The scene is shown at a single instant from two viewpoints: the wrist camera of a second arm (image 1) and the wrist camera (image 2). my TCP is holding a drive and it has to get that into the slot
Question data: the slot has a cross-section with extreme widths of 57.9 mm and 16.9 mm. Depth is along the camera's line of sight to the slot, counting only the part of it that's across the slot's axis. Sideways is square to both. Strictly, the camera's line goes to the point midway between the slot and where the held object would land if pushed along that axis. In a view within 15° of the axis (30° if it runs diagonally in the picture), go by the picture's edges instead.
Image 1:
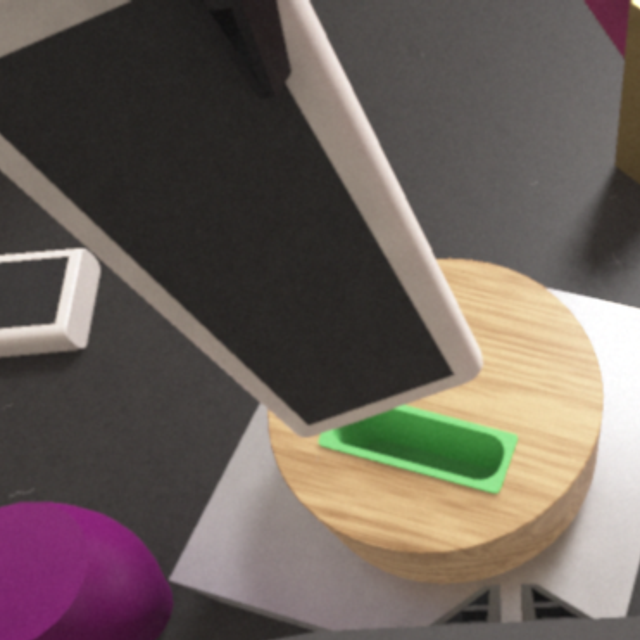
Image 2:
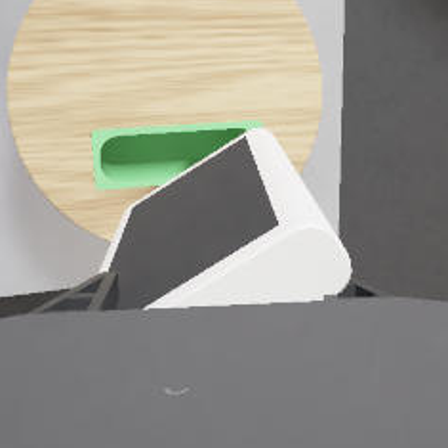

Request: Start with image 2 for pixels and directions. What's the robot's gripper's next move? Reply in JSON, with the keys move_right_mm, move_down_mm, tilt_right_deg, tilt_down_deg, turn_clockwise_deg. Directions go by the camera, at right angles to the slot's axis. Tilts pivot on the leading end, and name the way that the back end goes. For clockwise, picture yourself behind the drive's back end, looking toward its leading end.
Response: {"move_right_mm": -0.1, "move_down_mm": -3.3, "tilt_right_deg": 12, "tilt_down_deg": 0, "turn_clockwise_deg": 31}
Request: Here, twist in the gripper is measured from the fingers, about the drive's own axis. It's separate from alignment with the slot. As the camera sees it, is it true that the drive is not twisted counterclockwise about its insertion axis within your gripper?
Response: No
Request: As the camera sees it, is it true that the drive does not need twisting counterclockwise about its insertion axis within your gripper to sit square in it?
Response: Yes
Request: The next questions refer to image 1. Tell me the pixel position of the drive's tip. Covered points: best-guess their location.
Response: (386, 390)
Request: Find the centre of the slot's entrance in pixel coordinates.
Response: (417, 439)
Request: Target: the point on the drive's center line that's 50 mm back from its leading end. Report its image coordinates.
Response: (273, 243)
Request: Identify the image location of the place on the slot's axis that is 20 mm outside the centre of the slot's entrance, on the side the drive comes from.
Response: (403, 407)
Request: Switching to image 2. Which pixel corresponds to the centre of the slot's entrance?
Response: (181, 154)
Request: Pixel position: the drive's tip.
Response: (201, 186)
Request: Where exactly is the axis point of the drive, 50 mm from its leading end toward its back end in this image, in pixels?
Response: (200, 239)
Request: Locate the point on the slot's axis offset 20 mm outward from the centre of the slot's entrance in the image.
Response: (191, 166)
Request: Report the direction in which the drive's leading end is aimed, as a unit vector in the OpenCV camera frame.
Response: [-0.08, -0.27, 0.96]
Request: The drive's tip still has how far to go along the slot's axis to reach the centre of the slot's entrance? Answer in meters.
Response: 0.0347 m
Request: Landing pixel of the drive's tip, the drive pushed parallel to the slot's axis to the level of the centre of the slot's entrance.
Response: (181, 163)
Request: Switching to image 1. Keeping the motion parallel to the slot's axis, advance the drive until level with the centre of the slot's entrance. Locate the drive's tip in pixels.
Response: (414, 448)
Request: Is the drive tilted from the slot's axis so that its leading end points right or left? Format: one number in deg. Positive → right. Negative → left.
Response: 8.5
